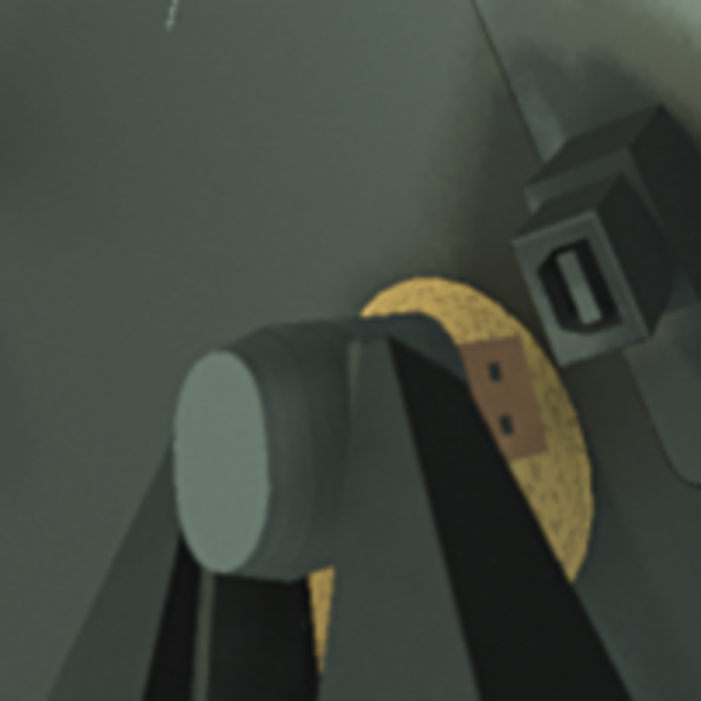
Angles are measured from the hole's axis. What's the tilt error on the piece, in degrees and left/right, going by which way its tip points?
14.3° right
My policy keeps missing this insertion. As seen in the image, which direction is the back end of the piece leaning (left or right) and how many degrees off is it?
Left, 14.3 degrees
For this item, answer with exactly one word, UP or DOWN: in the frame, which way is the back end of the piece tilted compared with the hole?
UP
